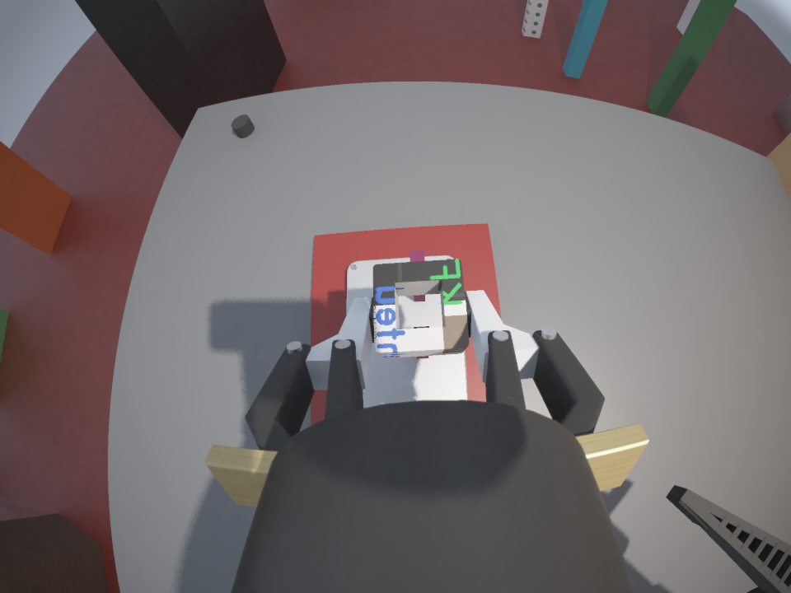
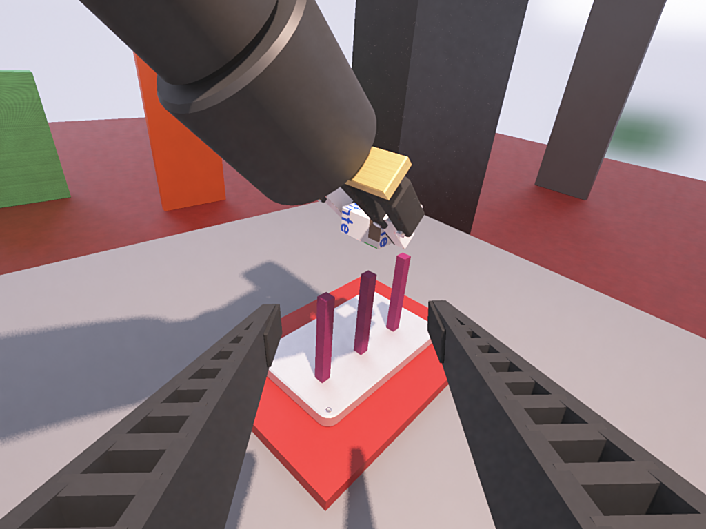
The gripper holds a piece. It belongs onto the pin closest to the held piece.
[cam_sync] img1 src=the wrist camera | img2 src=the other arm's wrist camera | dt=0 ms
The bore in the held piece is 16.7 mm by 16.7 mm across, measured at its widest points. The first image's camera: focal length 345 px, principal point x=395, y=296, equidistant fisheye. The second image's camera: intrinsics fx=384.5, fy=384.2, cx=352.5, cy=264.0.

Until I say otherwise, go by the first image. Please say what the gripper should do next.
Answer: It's lined up and straight, so push it straight on.
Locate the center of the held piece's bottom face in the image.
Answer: x=420, y=315
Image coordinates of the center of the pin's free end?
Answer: x=421, y=334
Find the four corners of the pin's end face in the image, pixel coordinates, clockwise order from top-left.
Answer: x=413, y=327, x=429, y=326, x=430, y=341, x=414, y=342
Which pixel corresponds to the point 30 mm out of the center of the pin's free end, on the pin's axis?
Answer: x=421, y=320
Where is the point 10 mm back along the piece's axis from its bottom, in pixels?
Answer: x=419, y=309
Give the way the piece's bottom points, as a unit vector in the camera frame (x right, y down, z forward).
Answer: [0.09, 0.29, 0.95]
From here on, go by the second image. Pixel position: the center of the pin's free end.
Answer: x=368, y=274
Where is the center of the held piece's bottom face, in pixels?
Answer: x=375, y=233
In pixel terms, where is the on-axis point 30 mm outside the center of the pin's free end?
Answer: x=373, y=233
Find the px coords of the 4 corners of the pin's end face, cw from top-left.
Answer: x=360, y=273, x=368, y=270, x=376, y=274, x=369, y=278
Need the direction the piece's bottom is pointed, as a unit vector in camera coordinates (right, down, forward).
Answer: [-0.07, 0.86, 0.50]
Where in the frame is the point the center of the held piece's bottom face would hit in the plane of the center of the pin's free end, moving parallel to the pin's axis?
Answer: x=370, y=273
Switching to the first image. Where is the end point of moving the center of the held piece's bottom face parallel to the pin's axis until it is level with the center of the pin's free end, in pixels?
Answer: x=421, y=330
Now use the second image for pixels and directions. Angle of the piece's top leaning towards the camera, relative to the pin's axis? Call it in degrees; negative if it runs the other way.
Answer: 0
